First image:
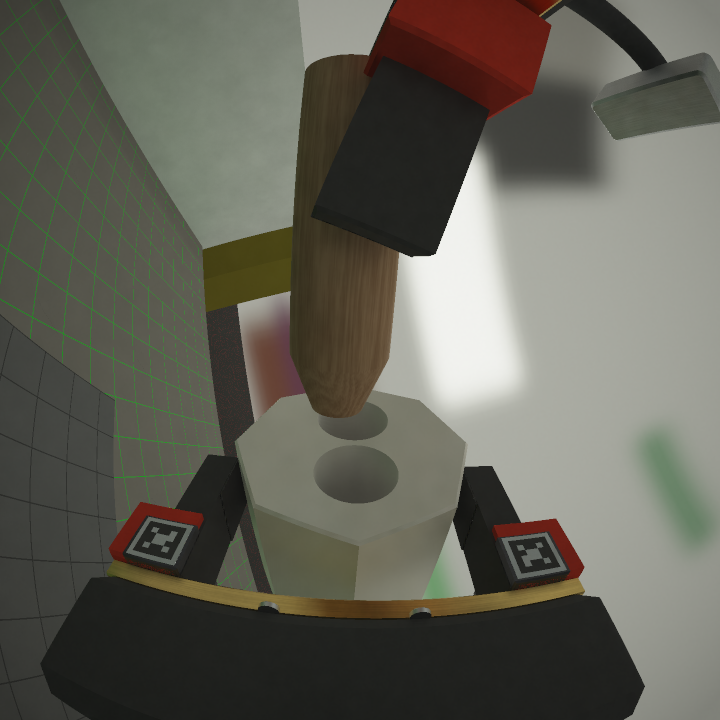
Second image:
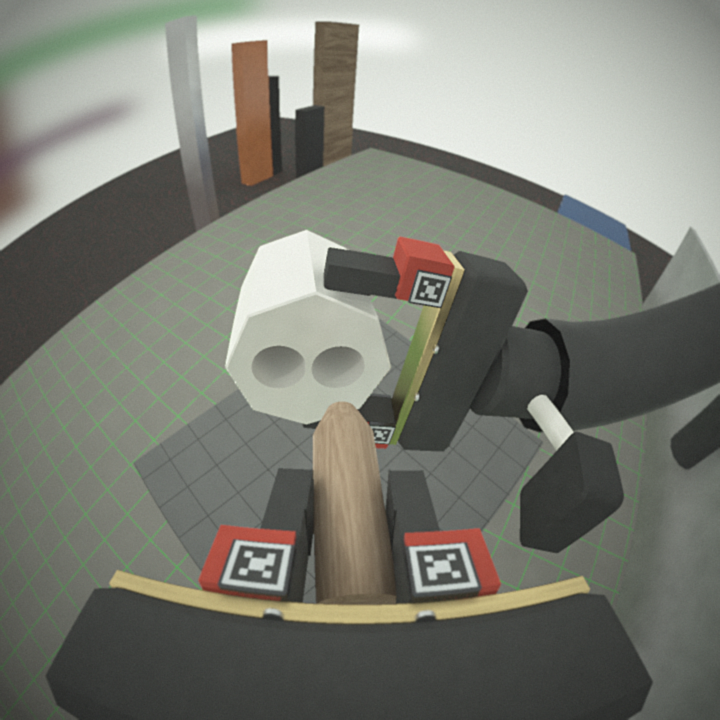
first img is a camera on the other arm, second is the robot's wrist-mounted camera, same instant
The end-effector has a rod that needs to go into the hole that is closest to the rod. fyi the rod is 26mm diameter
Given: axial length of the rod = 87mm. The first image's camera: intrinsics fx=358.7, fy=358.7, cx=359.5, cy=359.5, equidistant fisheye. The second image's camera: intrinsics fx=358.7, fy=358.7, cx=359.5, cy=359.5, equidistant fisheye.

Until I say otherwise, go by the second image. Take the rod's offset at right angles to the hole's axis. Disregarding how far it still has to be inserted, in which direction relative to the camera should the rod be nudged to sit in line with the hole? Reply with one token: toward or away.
toward
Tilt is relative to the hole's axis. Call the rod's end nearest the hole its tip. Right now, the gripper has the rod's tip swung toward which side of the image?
Right
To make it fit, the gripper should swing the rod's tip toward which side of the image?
Left
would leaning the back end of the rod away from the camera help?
yes
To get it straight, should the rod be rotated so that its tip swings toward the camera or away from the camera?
Toward the camera
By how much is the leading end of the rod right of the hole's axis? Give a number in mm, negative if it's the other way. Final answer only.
-3
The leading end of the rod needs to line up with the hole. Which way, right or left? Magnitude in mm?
right, 3 mm
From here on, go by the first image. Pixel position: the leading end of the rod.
(336, 405)
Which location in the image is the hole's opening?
(356, 471)
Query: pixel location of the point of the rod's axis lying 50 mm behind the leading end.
(347, 217)
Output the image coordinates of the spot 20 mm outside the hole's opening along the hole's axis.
(359, 420)
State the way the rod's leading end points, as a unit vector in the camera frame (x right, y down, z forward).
[-0.07, 0.93, 0.35]
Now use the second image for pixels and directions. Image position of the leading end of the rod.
(341, 412)
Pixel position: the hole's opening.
(338, 368)
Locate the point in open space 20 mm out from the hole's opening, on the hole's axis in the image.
(344, 395)
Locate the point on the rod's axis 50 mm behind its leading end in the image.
(348, 507)
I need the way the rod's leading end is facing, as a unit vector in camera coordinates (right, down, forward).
[-0.09, -0.60, 0.80]
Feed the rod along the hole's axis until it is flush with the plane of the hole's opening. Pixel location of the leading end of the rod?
(334, 377)
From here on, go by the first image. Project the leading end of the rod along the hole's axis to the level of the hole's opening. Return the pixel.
(335, 469)
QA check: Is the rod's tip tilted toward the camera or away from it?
The tip is tilted 5° toward the camera.
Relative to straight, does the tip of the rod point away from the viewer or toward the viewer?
toward
